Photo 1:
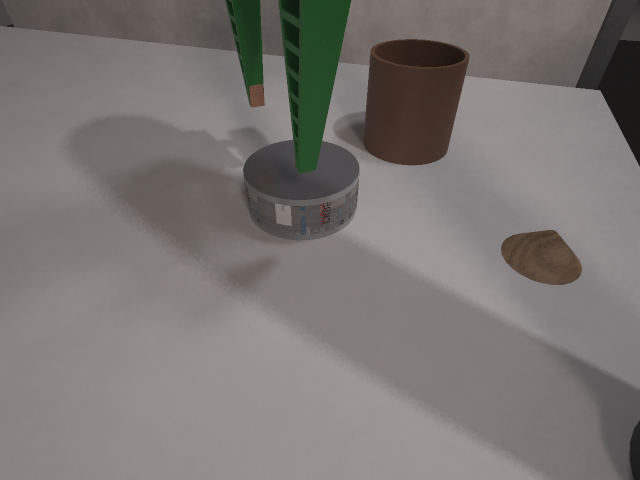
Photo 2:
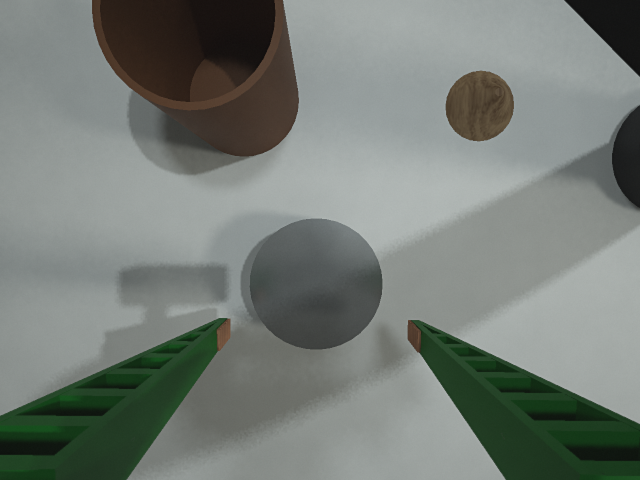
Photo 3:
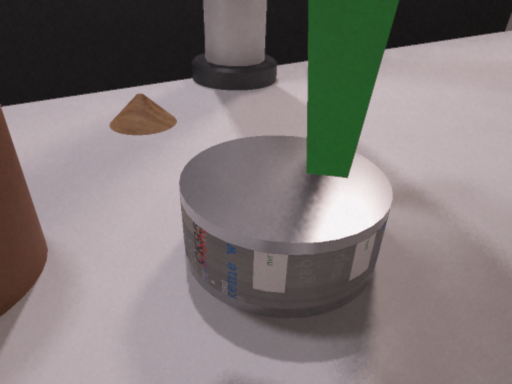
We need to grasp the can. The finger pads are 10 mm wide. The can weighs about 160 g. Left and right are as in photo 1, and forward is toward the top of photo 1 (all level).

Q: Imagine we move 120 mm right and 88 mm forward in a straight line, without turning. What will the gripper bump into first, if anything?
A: The mug
